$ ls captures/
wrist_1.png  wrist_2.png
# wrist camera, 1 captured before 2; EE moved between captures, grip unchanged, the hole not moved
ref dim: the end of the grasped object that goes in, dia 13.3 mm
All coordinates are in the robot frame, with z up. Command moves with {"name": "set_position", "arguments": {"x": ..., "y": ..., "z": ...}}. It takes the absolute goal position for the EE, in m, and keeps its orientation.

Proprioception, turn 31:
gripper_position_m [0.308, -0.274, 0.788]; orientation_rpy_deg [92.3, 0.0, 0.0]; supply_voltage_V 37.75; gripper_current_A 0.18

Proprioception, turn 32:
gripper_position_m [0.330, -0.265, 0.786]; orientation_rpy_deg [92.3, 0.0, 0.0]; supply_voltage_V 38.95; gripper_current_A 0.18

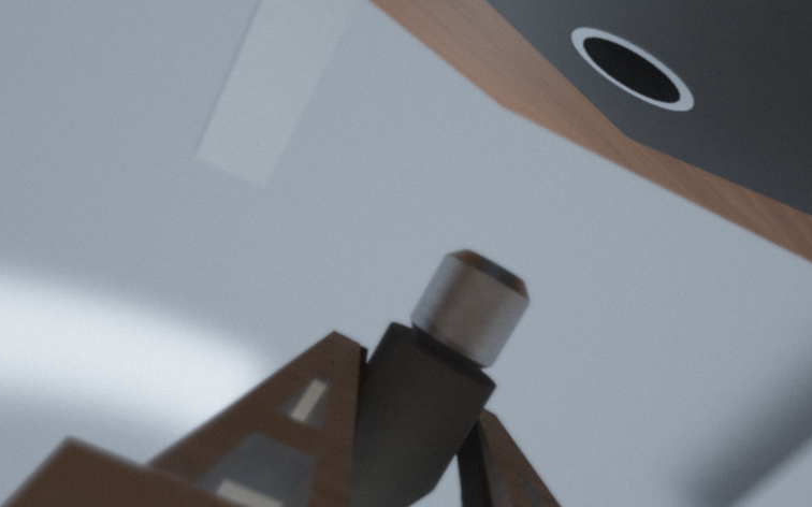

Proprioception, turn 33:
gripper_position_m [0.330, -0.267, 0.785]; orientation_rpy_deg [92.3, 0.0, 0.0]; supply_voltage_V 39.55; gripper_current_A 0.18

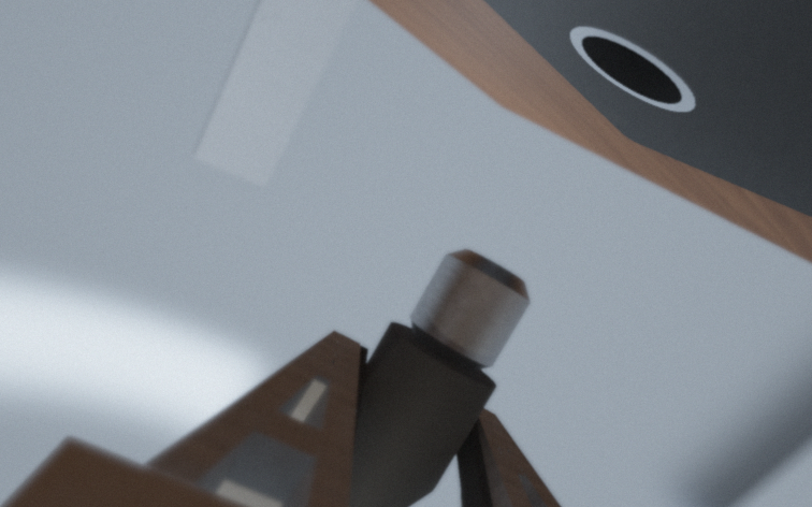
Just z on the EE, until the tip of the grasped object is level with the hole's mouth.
{"name": "set_position", "arguments": {"x": 0.330, "y": -0.267, "z": 0.757}}
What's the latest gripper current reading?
0.18 A
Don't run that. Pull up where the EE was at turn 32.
[0.330, -0.265, 0.786]
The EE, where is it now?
[0.330, -0.267, 0.785]
